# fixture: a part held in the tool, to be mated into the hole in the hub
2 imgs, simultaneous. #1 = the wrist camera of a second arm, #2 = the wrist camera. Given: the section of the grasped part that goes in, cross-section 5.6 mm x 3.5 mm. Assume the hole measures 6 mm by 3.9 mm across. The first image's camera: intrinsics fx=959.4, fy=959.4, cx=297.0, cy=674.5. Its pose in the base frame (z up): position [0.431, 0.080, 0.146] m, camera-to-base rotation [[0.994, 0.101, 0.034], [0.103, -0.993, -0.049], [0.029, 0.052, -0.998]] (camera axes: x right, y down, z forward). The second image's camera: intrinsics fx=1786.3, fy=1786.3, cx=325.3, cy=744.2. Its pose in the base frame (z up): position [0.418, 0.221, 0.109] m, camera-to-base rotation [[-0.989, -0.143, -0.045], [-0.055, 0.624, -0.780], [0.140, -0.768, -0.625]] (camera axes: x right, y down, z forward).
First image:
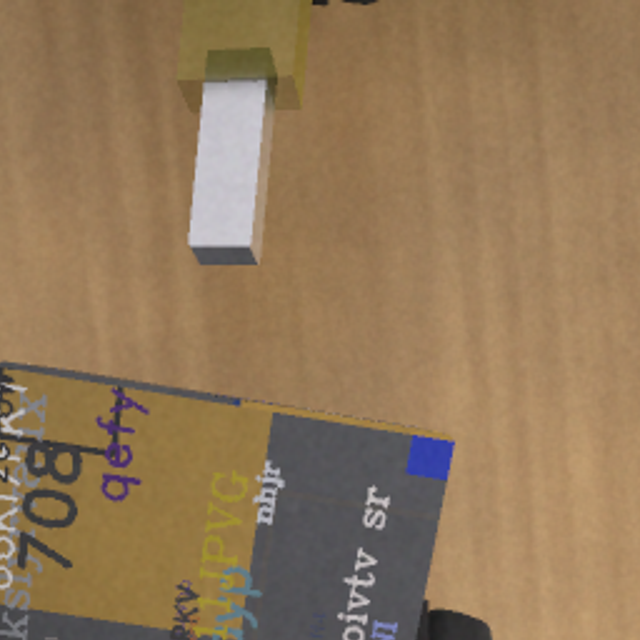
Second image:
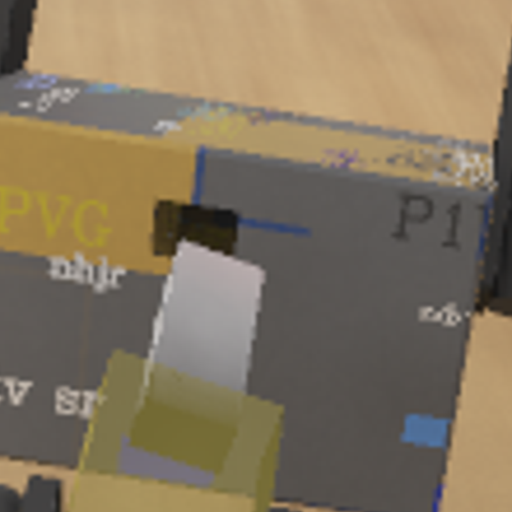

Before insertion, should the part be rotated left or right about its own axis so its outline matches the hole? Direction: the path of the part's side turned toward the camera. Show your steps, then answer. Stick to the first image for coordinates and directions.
Across its tip, its midline runs from (193, 256) to (255, 255)
Matched to the hole, that would run from (192, 252) to (256, 259)
So it's rolled about 14° left
=> right
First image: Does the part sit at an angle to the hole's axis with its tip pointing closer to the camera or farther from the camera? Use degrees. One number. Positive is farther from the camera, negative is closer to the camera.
-20
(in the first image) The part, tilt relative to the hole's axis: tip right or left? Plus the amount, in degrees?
right, 2 degrees
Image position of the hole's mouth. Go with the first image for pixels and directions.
(239, 399)
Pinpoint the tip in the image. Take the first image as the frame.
(224, 256)
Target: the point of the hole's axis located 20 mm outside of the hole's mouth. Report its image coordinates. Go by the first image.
(271, 158)
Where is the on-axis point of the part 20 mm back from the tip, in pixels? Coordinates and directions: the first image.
(245, 39)
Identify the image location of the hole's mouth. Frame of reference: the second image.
(194, 233)
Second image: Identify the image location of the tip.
(214, 276)
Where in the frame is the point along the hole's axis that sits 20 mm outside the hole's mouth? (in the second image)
(149, 288)
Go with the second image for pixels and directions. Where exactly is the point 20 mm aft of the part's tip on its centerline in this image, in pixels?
(178, 459)
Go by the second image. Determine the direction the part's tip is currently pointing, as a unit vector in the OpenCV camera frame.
[0.06, -0.71, 0.70]
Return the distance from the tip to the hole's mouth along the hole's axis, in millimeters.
11.8 mm
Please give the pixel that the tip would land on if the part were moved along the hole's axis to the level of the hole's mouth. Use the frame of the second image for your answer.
(235, 244)
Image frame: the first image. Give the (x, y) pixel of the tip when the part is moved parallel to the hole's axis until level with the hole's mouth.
(206, 394)
